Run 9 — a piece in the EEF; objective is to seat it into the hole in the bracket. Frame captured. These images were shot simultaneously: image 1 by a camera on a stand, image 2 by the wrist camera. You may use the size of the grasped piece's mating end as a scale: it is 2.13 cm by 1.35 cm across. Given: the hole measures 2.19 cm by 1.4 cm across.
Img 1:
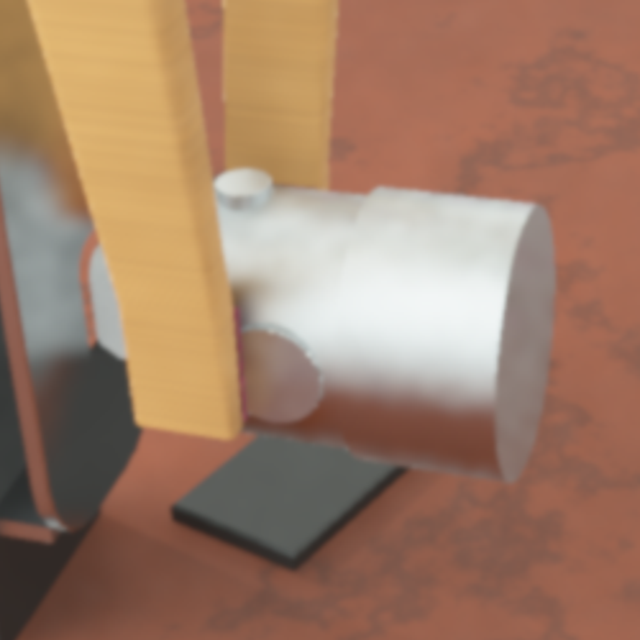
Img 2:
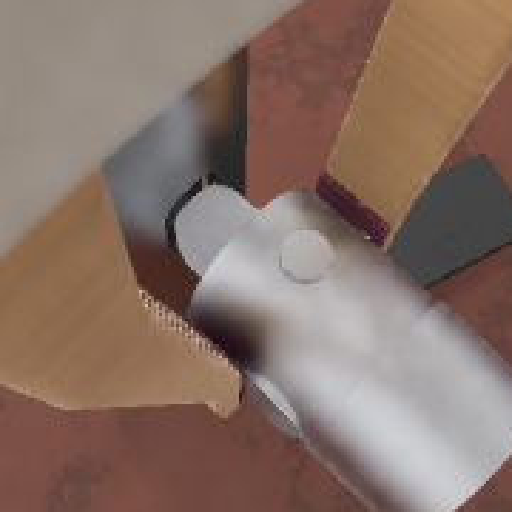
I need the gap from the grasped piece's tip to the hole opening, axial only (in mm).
1.1 mm
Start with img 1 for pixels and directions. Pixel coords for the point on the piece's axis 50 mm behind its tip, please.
(400, 329)
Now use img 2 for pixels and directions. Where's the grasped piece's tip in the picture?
(197, 217)
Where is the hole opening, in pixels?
(192, 214)
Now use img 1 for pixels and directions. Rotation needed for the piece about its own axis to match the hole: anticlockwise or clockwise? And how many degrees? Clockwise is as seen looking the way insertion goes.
Anticlockwise, 1°
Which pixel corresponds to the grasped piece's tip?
(107, 290)
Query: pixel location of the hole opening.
(101, 289)
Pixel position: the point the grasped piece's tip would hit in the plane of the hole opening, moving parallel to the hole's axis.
(101, 289)
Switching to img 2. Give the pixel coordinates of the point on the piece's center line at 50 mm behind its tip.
(390, 392)
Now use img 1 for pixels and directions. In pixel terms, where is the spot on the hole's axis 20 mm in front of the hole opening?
(215, 303)
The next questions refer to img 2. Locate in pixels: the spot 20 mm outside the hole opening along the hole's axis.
(268, 279)
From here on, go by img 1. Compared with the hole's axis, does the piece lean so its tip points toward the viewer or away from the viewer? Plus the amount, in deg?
Away, 1°
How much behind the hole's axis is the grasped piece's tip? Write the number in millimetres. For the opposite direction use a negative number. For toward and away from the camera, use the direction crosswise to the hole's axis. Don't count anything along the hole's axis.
0.2
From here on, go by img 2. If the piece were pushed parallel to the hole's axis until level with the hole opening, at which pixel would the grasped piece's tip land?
(193, 214)
